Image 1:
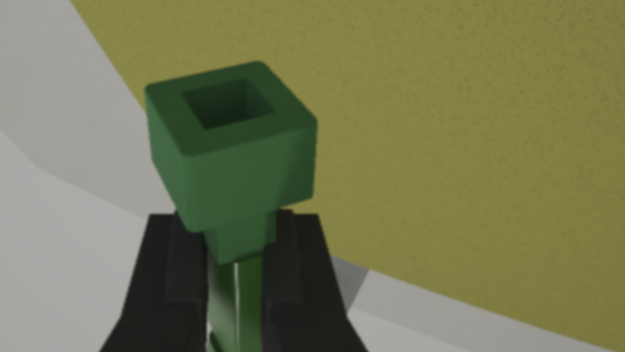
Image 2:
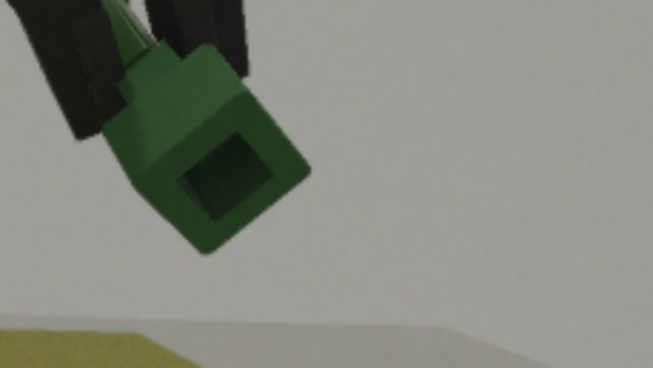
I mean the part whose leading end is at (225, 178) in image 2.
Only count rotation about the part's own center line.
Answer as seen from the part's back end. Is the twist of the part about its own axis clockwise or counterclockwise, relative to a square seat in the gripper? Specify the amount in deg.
clockwise, 22°
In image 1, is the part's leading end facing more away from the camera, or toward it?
toward
